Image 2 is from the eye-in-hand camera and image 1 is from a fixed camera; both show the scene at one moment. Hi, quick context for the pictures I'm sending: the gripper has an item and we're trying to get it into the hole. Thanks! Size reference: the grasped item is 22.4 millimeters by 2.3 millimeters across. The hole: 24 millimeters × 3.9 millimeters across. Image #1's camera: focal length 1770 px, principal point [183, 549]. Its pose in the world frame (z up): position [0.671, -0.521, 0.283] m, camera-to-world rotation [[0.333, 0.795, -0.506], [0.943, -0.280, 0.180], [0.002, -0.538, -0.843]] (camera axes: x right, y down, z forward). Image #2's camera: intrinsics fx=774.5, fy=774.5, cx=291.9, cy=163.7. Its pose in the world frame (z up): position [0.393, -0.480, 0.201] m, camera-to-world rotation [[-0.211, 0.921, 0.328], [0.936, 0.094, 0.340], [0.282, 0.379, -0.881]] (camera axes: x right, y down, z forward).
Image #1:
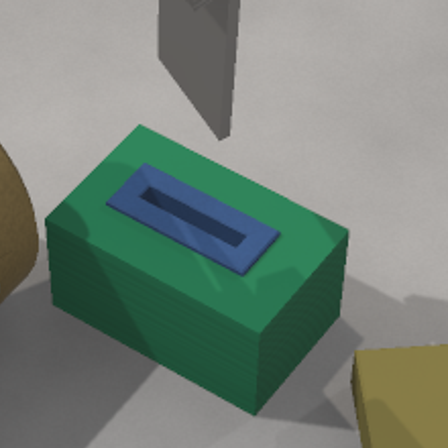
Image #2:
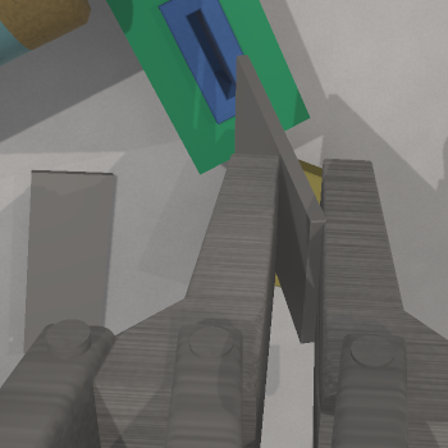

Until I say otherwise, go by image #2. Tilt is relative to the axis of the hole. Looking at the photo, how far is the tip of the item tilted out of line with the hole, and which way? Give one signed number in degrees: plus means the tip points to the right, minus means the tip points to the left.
3.0°
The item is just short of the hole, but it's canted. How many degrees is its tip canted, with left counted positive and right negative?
-3.0°
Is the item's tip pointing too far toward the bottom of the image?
No
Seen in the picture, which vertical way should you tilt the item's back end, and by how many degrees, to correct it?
Up, 7.2°
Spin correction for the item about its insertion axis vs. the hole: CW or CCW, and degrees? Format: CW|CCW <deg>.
CCW 24.2
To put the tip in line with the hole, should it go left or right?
right
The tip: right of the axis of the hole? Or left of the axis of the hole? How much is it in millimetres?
left, 1 mm
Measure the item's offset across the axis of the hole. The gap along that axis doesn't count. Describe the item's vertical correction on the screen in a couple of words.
Move it up
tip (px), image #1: [193, 96]
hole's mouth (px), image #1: [192, 215]
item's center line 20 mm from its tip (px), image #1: [196, 22]
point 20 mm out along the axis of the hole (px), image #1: [193, 143]
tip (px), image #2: [240, 105]
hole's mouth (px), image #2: [214, 56]
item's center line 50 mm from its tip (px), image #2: [296, 243]
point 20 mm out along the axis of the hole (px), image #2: [231, 79]
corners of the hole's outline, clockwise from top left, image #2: [186, 16], [200, 9], [240, 93], [227, 100]
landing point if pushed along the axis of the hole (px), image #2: [210, 62]
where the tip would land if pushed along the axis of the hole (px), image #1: [192, 222]
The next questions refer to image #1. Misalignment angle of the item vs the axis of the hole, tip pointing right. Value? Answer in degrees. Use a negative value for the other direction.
-1.4
